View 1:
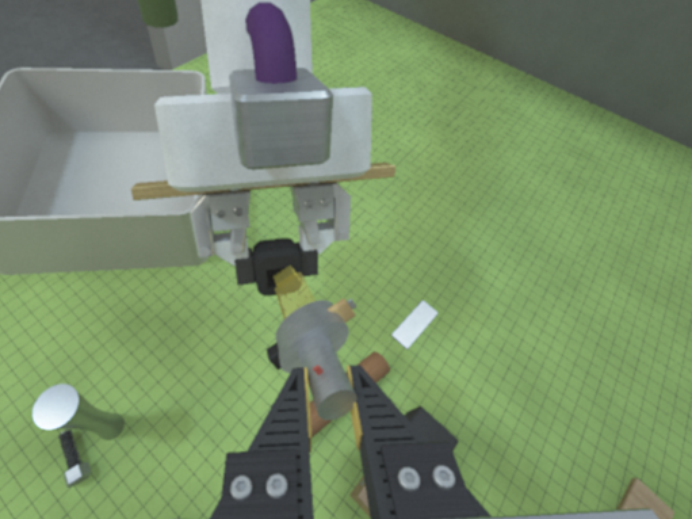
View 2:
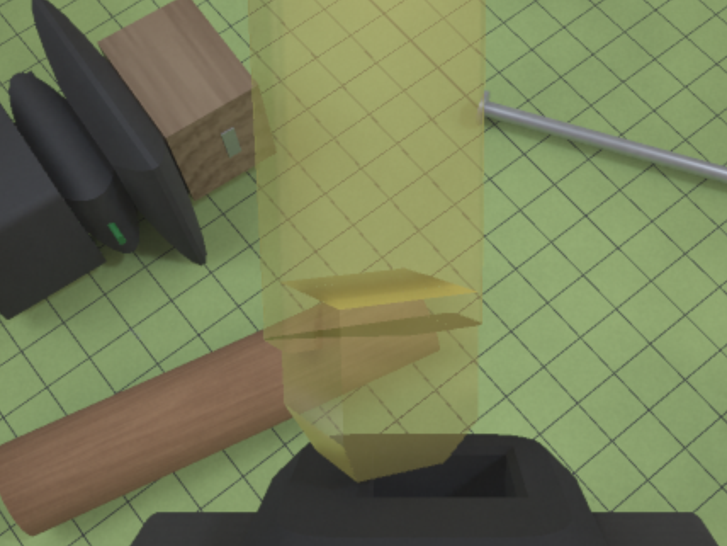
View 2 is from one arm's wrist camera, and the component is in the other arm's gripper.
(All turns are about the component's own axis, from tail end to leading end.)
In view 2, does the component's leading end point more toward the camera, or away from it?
away

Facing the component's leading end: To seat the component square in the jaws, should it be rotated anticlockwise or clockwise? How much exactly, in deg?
anticlockwise, 31.1 degrees

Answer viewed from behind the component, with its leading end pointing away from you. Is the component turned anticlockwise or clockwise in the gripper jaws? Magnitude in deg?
anticlockwise, 31.1 degrees

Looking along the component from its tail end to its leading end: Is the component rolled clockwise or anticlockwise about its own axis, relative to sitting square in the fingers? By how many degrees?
anticlockwise, 31.1 degrees
